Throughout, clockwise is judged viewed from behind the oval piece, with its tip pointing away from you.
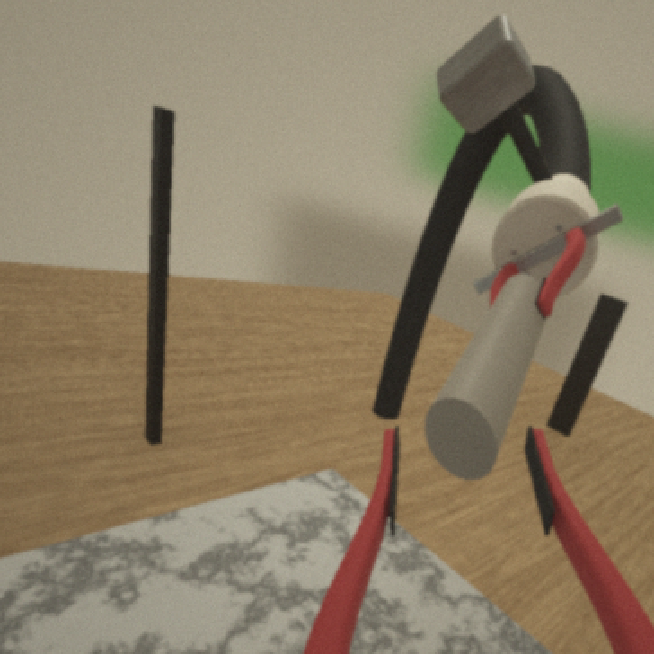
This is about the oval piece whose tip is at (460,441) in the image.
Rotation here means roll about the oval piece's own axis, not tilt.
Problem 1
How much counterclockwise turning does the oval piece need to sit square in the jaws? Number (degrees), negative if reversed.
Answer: -20
